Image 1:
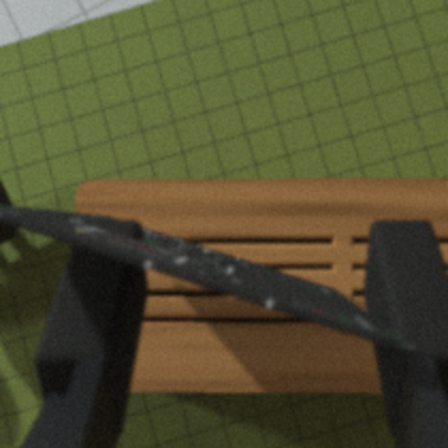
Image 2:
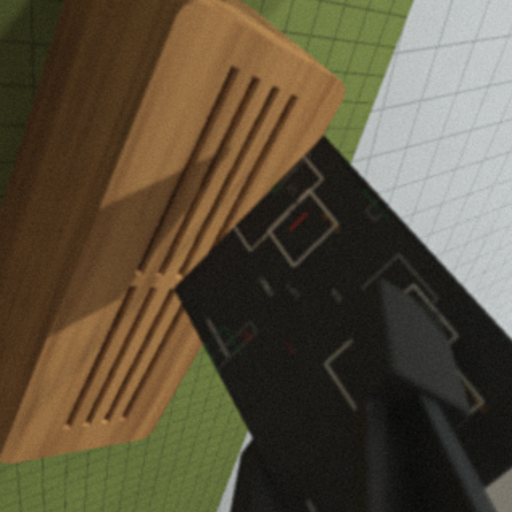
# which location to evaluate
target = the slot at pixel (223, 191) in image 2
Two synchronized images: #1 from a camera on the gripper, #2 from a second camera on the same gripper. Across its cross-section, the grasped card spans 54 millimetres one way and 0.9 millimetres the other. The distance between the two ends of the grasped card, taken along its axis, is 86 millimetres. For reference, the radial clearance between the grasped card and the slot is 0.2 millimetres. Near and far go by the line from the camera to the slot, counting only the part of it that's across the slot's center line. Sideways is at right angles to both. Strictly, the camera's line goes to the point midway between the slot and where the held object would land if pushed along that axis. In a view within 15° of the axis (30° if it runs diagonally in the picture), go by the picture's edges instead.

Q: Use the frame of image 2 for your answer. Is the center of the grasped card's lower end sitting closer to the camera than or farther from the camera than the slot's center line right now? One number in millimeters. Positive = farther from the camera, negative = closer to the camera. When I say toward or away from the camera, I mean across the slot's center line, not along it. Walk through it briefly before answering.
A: Tip at (245, 215), slot at (223, 191)
Gap along the axis ≈ 8.1 mm
Pushed straight in, it lands at (229, 196)
Its miss has a component of 8.1 px farther from the camera
Scale that way ≈ 2.89 px/mm
Offset = 8.1 / 2.89 = 2.8 mm
So: 2.8

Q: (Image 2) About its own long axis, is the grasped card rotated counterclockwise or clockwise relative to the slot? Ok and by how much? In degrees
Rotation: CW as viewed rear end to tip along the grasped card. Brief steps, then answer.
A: Across its tip, its midline runs from (177, 284) to (320, 139)
Matched to the slot, that would run from (201, 292) to (299, 123)
So it's rolled about 18° clockwise
So: Clockwise, 18°

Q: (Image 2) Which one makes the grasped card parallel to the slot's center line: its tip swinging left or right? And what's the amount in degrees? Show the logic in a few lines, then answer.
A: Tip at (245, 215)
50 mm back along its center line: (347, 361)
If it were straight, that would be at (369, 354)
The difference has a component of 20.6 px left
At about 4.82 px/mm, that's 20.6 / 4.82 = 4.3 mm
Its rear end leans asin(4.3 / 50) = 5° that way, so its tip points right
So: Left, 5°

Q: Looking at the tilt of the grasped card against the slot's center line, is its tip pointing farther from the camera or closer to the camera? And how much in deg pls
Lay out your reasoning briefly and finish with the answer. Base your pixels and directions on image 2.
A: If it were straight, the grasped card would be seen about 49° from end-on
It's seen about 44° from end-on
Its rear end leans 49 - 44 = 5° closer to the camera, so its tip points farther from the camera
So: Farther, 5°

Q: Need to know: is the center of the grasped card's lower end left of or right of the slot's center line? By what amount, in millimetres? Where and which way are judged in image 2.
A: Right, 0.2 mm

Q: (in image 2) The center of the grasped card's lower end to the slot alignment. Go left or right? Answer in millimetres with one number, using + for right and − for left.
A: -0.2

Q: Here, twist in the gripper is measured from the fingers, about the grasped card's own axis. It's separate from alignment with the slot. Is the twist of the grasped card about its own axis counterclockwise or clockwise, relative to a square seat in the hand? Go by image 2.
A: Clockwise

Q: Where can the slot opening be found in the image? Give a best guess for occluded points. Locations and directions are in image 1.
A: (219, 267)

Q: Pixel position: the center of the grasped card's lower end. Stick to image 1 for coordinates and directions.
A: (221, 253)

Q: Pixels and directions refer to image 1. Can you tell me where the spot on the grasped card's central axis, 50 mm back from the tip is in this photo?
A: (206, 263)

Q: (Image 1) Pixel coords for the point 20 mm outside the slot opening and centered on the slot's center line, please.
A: (211, 261)

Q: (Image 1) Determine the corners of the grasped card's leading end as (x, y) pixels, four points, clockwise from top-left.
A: (115, 217), (328, 286), (327, 290), (114, 221)

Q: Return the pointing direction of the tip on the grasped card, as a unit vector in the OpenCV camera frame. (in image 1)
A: [0.00, 0.04, 1.00]

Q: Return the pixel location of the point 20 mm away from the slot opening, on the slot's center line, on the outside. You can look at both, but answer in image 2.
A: (266, 239)

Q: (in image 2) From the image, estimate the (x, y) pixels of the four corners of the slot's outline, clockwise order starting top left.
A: (271, 93), (274, 95), (183, 273), (179, 272)

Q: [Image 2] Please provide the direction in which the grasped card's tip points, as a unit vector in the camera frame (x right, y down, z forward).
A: [-0.49, -0.72, 0.49]

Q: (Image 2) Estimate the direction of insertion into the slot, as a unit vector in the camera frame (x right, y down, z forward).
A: [-0.59, -0.69, 0.43]

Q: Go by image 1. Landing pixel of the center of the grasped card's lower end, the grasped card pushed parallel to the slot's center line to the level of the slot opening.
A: (224, 256)

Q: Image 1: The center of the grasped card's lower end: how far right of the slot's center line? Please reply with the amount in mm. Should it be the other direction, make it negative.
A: 1.1

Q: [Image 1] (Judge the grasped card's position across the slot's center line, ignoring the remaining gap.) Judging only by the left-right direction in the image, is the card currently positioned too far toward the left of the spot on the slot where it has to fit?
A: No
